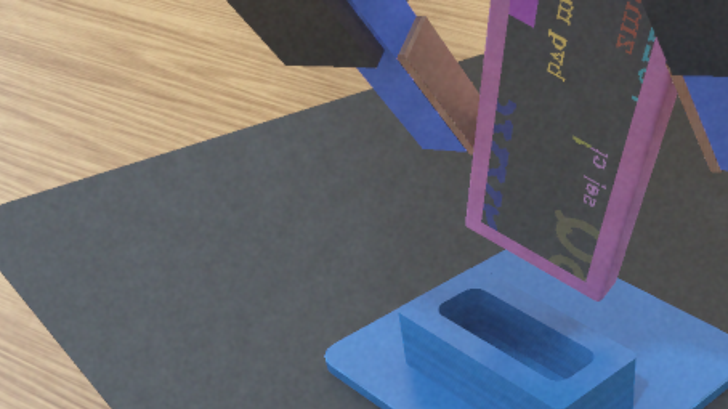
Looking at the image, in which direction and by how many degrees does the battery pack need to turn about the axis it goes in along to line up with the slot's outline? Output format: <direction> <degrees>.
clockwise 14
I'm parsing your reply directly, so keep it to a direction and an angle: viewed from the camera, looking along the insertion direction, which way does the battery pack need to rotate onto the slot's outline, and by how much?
clockwise 14°
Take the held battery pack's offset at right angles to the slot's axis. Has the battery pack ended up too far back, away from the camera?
Yes
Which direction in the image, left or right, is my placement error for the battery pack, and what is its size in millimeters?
Right, 6 mm
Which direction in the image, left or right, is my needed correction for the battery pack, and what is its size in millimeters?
Left, 6 mm
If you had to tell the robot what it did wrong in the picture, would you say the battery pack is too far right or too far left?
I'd say it's too far right.
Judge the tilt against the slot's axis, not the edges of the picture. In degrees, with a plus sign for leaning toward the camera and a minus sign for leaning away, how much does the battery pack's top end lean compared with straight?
+17°
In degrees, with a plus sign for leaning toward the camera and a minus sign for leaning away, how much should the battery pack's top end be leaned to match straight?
-17°
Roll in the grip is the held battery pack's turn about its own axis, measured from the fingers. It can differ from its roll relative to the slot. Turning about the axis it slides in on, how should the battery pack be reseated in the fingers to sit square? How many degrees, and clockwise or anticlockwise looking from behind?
4 degrees anticlockwise
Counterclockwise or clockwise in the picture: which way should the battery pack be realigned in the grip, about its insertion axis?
counterclockwise
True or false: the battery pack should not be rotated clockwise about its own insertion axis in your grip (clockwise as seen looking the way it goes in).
True
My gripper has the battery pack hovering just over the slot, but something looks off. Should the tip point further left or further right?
Further right.
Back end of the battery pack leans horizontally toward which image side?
Right
